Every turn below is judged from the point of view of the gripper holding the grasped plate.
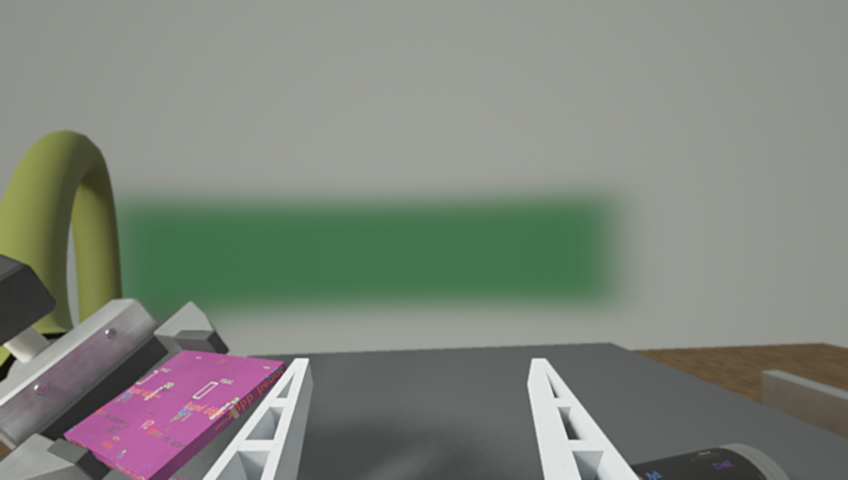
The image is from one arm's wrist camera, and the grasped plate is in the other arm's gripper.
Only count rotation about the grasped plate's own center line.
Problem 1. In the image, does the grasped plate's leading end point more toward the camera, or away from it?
Toward
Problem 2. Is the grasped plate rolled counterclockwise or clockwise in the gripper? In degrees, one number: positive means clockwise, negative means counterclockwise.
-8
